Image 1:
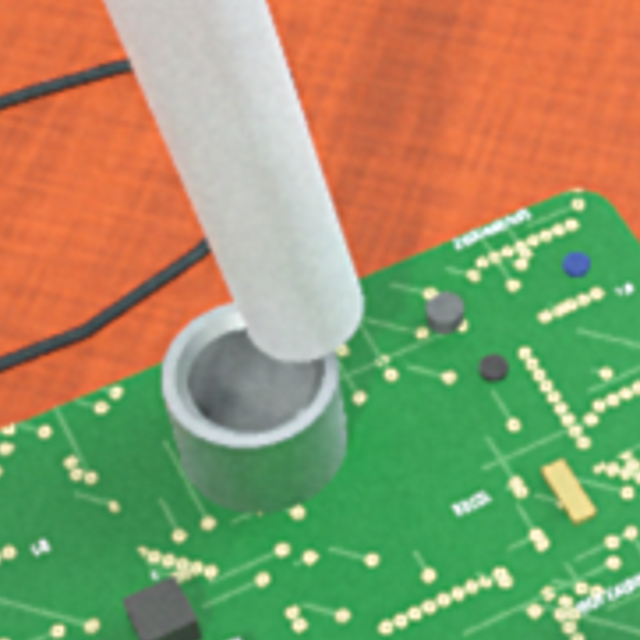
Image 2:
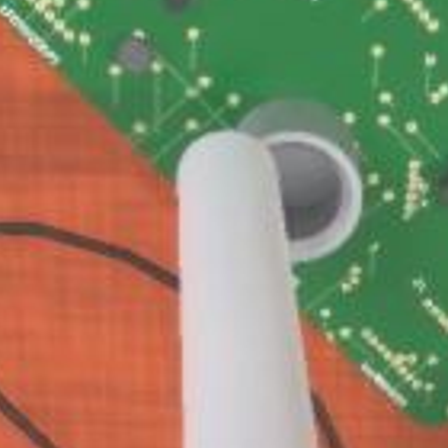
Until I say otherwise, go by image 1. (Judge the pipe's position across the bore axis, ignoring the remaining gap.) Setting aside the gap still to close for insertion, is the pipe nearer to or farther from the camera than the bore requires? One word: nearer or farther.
farther
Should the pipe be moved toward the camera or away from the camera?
toward the camera
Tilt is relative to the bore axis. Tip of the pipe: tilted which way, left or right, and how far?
7° to the right
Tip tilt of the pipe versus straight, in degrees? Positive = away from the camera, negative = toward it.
+2°
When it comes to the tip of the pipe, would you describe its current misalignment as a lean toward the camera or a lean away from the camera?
Away
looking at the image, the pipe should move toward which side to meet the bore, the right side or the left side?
the left side
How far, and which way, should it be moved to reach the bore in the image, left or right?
8.1 mm left
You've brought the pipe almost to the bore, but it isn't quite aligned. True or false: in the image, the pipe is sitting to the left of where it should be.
False
